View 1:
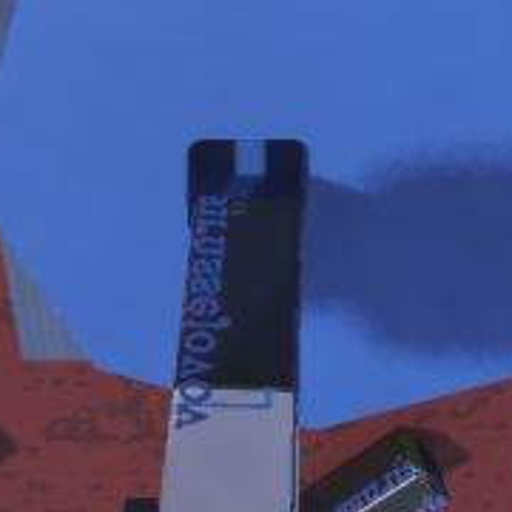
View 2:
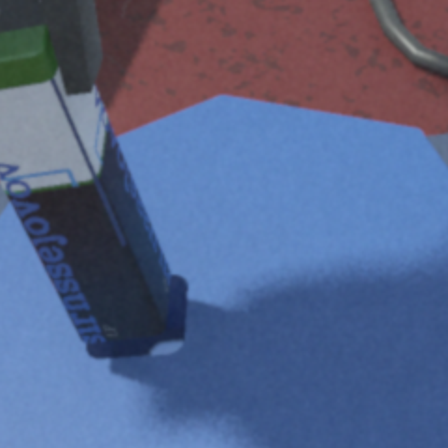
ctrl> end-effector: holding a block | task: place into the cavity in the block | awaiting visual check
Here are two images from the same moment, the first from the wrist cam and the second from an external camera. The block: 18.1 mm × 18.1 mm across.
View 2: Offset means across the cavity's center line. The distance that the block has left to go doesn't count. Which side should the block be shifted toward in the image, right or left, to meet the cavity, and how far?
Right, 1 mm
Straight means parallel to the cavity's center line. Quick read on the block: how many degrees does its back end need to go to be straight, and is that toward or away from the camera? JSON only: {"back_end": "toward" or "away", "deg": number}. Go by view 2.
{"back_end": "toward", "deg": 2}
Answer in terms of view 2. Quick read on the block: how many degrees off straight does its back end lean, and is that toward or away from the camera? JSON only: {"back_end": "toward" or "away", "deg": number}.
{"back_end": "away", "deg": 2}
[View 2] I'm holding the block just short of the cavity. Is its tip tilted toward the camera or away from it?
Toward the camera.
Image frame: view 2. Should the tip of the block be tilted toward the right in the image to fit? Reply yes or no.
no
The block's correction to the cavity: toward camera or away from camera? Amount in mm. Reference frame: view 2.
Away from camera, 4 mm.
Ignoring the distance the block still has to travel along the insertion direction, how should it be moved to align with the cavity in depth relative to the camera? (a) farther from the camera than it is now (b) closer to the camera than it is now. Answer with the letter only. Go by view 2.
a
